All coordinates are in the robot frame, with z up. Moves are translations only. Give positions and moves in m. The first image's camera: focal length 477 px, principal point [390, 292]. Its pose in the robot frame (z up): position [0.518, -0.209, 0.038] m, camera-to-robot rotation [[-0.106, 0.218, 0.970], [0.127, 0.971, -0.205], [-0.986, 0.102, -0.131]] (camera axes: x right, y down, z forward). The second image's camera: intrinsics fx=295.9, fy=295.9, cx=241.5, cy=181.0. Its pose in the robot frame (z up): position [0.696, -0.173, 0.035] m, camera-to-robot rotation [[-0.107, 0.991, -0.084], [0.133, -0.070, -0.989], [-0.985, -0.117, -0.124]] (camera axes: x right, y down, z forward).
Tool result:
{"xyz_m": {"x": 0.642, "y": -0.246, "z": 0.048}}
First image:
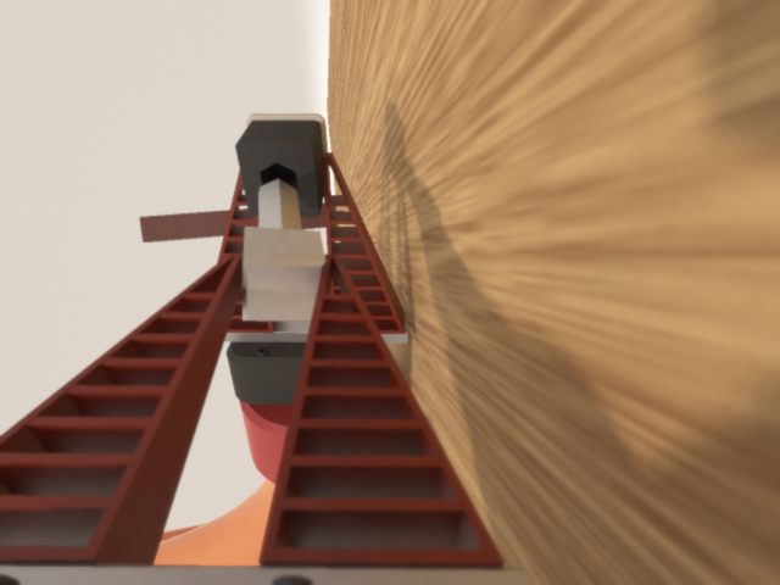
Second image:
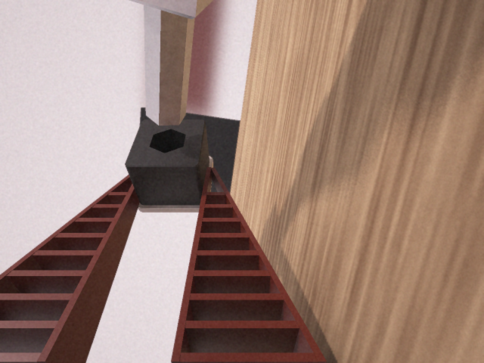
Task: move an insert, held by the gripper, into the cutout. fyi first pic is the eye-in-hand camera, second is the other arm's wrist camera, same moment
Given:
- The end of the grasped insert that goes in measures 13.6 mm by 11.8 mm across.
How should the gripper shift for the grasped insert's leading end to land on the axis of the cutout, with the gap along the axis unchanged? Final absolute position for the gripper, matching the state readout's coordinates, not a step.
{"x": 0.642, "y": -0.246, "z": 0.049}
